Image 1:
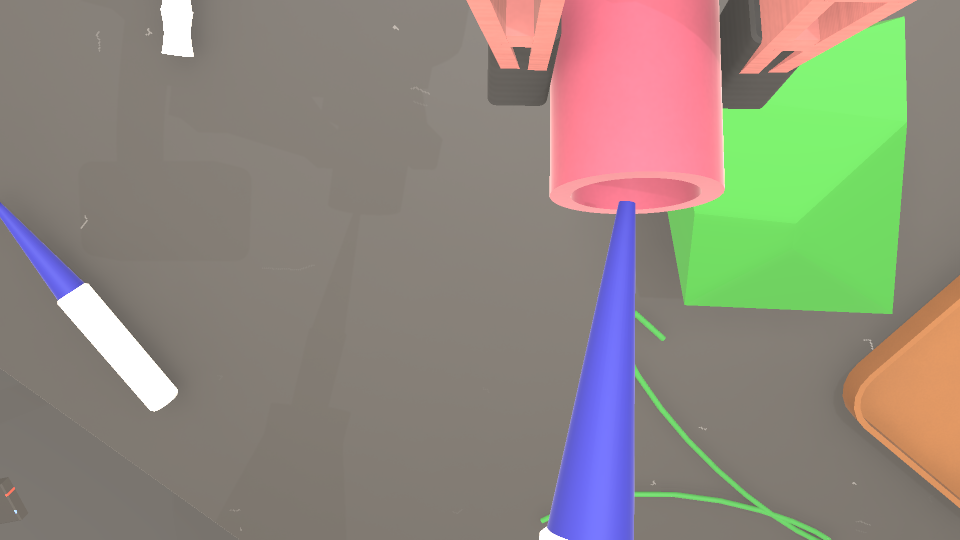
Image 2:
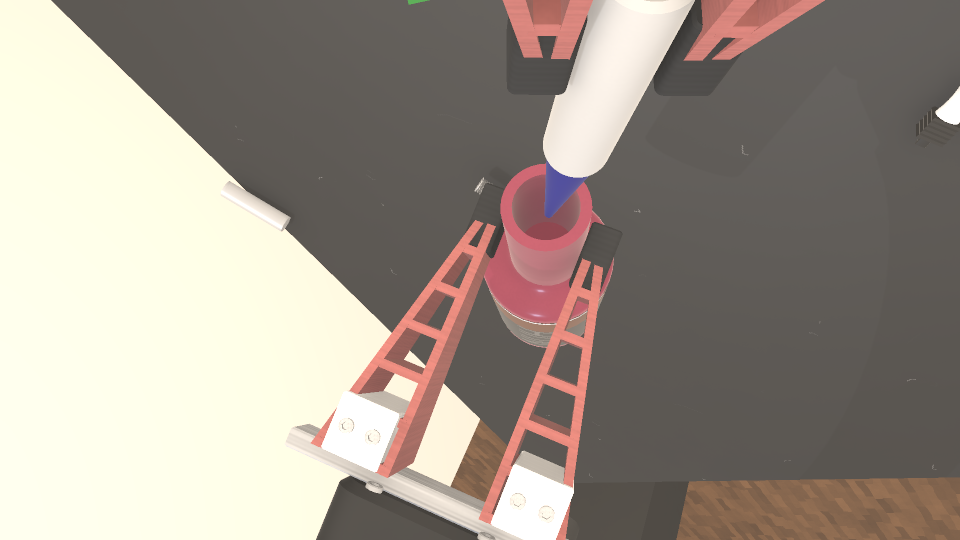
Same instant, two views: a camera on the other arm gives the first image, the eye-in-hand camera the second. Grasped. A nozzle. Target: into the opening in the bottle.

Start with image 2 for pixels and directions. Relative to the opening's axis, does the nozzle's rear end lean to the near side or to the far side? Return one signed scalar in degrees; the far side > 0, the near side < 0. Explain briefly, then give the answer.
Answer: Tip at (548, 213)
50 mm back along its center line: (579, 139)
If it were straight, that would be at (548, 138)
The difference has a component of 0.5 px to the near side
At about 4.82 px/mm, that's 0.5 / 4.82 = 0.1 mm
Its rear end leans asin(0.1 / 50) = 0° that way
Final answer: 0
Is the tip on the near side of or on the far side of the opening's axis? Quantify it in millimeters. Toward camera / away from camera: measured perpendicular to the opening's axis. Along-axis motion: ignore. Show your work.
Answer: Image 2: tip at (548, 213), opening at (546, 206)
Image 1: tip at (627, 202), opening at (634, 195)
Let g be the gap along the axis, d the offset away from image 2's camera, and s the offset to the right in image 2
s ≈ 0.7 mm
In image 2 it looks -1.8 mm out along the axis: 0.3 g + 0.95 d - 0.01 s = -1.8
In image 1 it looks 1.0 mm out along the axis: 0.97 g + 0.24 d + 0.04 s = 1.0
Solving: g = 1.6 mm, d = -2.4 mm
Final answer: near side, 2.4 mm
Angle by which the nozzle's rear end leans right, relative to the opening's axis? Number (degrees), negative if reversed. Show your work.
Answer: Tip at (548, 213)
50 mm back along its center line: (579, 139)
If it were straight, that would be at (548, 138)
The difference has a component of 31.1 px right
At about 5.17 px/mm, that's 31.1 / 5.17 = 6.0 mm
Its rear end leans asin(6.0 / 50) = 7° that way, so its tip points left
Final answer: +7
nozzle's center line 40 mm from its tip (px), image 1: (594, 490)
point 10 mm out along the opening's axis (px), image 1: (635, 263)
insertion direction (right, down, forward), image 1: [0.02, -0.99, 0.13]
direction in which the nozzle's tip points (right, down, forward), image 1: [0.13, -0.99, 0.09]
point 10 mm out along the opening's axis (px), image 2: (545, 195)
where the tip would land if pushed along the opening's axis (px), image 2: (548, 215)
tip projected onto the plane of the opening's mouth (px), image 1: (627, 191)
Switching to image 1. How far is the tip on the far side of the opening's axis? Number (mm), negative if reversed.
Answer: -2.2
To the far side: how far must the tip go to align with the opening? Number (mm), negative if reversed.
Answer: +2.2
